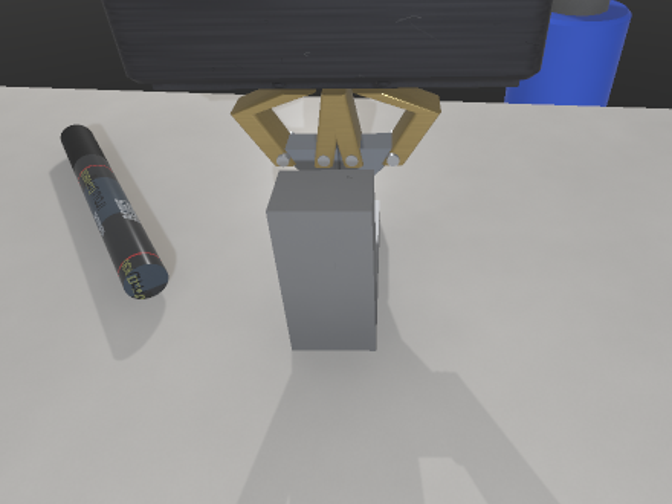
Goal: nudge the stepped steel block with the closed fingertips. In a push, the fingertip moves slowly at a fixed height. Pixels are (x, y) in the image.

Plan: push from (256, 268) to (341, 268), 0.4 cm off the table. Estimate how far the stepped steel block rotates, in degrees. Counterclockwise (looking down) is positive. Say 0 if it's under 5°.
-42
